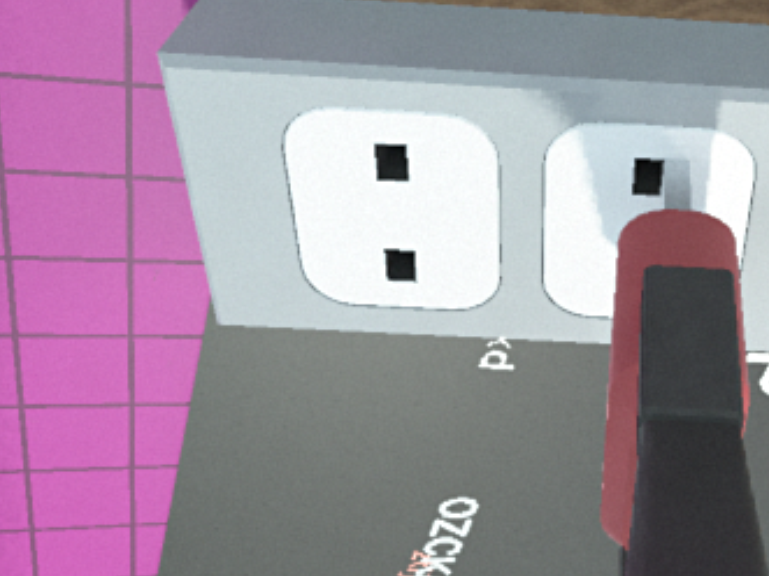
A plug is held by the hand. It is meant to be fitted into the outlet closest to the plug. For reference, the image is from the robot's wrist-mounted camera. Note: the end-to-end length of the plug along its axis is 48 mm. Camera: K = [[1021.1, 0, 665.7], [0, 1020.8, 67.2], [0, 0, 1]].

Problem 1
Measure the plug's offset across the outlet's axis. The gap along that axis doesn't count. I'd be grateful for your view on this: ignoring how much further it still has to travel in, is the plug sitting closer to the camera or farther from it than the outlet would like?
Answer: closer
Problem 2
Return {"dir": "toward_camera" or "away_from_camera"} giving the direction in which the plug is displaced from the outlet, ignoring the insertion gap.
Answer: {"dir": "toward_camera"}
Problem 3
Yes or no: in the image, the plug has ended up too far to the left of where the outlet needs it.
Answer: No
